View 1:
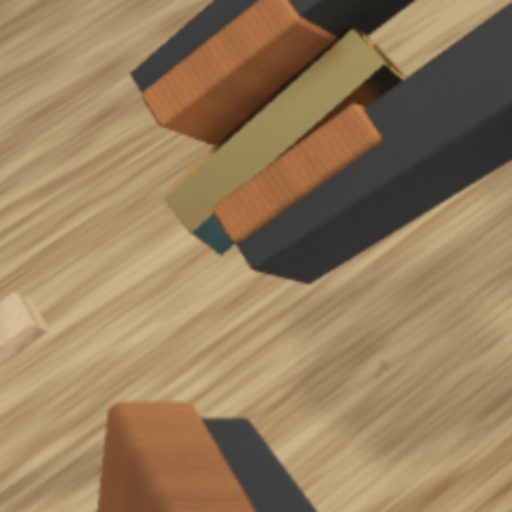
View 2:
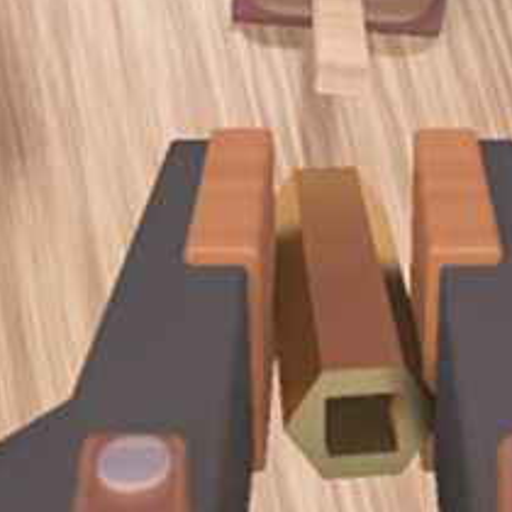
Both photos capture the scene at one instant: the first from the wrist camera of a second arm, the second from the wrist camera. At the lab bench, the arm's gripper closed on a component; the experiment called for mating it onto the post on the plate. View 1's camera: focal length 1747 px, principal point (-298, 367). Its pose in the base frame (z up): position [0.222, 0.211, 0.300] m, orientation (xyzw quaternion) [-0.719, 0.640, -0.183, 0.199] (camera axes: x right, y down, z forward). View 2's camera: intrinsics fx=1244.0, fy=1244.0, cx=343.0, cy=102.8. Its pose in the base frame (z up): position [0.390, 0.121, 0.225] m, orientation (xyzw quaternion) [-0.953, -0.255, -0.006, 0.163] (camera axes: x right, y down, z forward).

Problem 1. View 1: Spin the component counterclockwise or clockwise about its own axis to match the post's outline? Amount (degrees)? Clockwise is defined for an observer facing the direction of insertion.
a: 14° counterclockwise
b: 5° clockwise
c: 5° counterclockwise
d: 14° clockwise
b
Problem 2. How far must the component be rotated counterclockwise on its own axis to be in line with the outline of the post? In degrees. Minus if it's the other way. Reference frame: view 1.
-5
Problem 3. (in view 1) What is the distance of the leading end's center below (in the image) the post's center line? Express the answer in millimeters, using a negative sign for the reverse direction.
+4
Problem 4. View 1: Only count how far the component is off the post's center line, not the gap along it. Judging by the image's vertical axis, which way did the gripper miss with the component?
Down
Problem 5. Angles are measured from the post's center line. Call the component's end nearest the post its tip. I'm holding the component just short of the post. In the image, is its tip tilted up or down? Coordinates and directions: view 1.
Down
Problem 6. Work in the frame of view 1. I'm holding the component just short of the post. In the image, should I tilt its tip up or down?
Up
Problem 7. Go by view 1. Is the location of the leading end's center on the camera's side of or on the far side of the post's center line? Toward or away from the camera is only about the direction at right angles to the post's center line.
Far side
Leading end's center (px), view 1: (193, 222)
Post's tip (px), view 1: (30, 311)
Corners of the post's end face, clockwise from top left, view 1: (11, 291), (32, 300), (49, 331), (29, 324)
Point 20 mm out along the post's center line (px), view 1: (133, 234)
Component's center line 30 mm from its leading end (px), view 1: (353, 81)
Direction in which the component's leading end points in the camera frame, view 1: [-0.63, 0.63, 0.45]
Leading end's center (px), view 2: (324, 213)
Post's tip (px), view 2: (341, 73)
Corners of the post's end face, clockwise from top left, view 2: (319, 49), (368, 52), (363, 96), (315, 92)
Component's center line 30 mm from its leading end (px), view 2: (356, 386)
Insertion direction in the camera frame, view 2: [-0.03, -0.47, 0.88]
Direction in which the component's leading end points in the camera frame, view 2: [-0.11, -0.44, 0.89]
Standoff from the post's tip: 28 mm
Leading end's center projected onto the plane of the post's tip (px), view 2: (319, 98)
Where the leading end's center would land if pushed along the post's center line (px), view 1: (50, 329)
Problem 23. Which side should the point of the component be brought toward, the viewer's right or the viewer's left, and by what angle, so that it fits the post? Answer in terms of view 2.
The viewer's right, 4°
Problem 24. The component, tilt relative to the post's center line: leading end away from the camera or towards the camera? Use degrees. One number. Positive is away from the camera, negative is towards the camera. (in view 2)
+1
